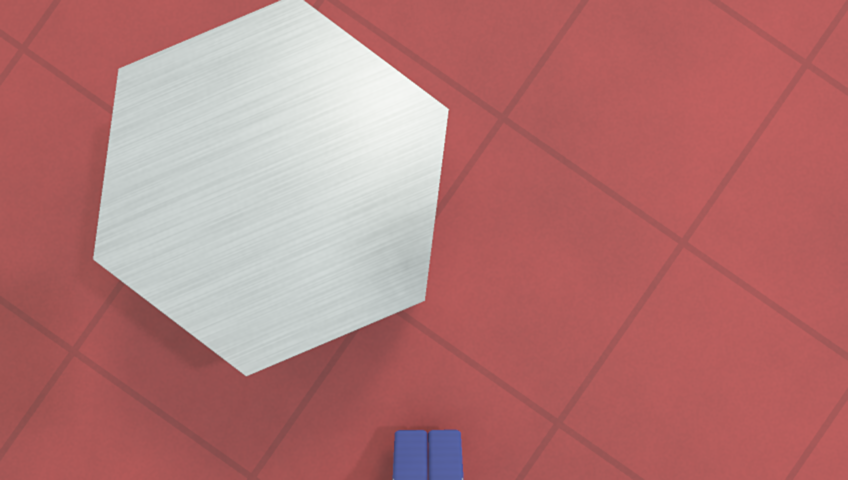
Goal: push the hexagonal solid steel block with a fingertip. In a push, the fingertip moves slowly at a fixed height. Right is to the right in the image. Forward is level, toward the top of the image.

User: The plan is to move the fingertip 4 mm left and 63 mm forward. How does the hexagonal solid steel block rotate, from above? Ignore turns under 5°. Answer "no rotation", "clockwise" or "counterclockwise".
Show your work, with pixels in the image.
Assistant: The push goes from (427, 442) to (411, 164).
In the image, it goes mostly up.
The center of mass is at (295, 194). Projected to the push's height, it's at (308, 199).
The push's line passes right of the center of mass.
Pushing up, right of the center of mass, turns it counterclockwise.
Answer: counterclockwise
